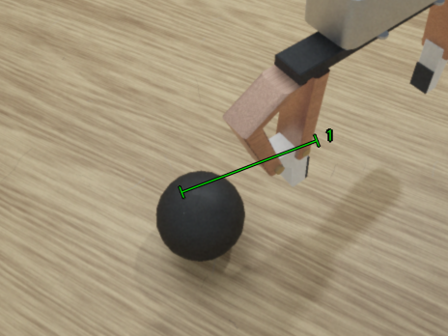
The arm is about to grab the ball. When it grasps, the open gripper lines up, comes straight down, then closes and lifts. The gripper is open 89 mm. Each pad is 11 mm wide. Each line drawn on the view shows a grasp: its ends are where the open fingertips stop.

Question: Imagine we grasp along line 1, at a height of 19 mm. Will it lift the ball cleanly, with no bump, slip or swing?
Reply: No.
